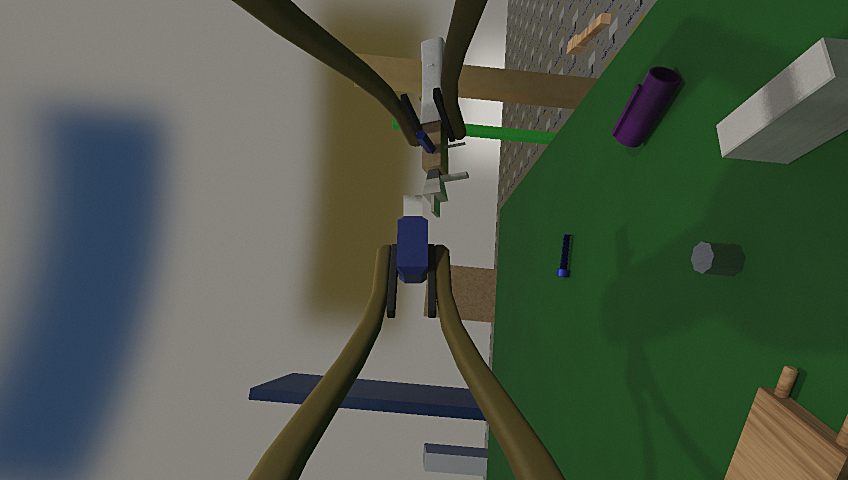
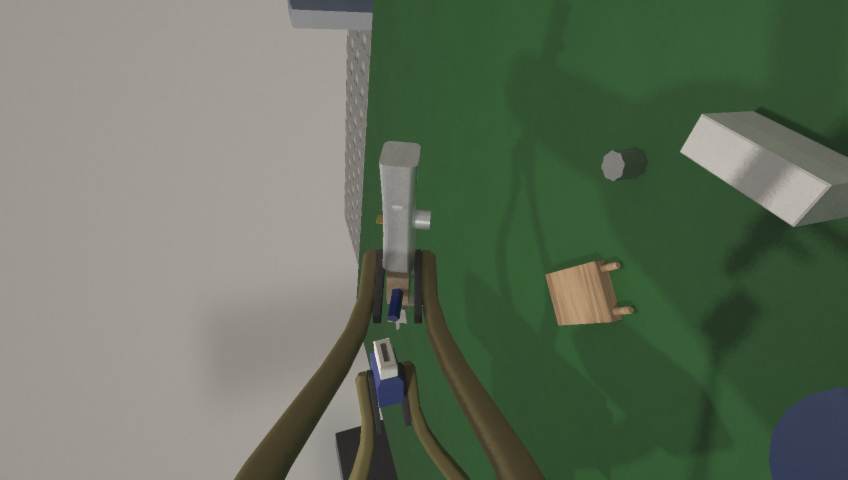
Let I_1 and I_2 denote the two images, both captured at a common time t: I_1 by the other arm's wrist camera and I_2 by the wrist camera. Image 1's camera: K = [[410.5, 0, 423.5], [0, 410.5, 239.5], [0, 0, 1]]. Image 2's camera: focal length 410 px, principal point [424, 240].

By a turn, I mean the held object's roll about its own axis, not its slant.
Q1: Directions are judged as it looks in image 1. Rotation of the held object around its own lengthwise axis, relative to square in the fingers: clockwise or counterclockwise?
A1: counterclockwise
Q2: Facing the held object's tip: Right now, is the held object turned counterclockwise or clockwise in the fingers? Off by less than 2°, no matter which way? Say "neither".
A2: counterclockwise
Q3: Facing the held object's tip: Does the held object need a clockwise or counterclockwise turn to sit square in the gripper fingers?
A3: clockwise
